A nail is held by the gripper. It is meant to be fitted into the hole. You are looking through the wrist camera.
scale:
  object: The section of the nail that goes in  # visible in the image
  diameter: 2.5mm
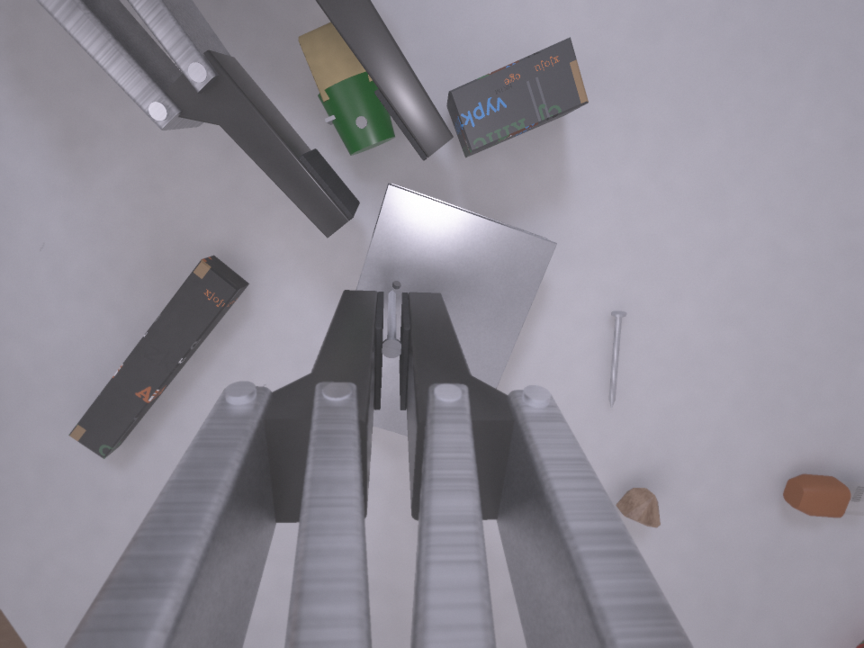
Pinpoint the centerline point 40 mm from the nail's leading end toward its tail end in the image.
(391, 348)

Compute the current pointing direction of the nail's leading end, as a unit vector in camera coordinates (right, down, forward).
[-0.07, -0.43, 0.90]

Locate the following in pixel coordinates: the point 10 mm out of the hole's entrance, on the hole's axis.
(394, 291)

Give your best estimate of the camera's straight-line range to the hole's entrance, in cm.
15.8 cm

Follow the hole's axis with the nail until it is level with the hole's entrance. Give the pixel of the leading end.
(393, 288)

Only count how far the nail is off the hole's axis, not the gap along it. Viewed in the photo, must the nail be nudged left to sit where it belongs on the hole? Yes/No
No

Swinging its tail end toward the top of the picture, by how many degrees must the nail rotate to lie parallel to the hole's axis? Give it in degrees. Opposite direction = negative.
9

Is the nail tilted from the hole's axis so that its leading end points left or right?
Left

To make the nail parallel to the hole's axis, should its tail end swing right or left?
Left

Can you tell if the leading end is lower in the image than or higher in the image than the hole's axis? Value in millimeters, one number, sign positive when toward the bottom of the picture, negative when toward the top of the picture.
1.2

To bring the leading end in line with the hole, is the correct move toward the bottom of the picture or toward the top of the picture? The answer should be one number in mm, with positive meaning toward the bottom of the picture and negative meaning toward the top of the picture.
-1.2
